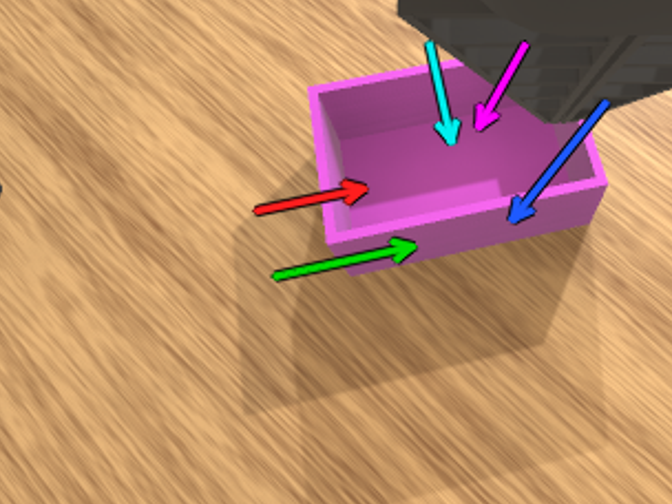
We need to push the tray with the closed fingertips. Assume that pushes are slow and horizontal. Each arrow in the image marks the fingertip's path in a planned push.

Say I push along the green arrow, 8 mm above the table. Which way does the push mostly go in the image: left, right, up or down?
right

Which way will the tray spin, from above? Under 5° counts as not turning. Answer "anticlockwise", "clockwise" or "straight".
anticlockwise
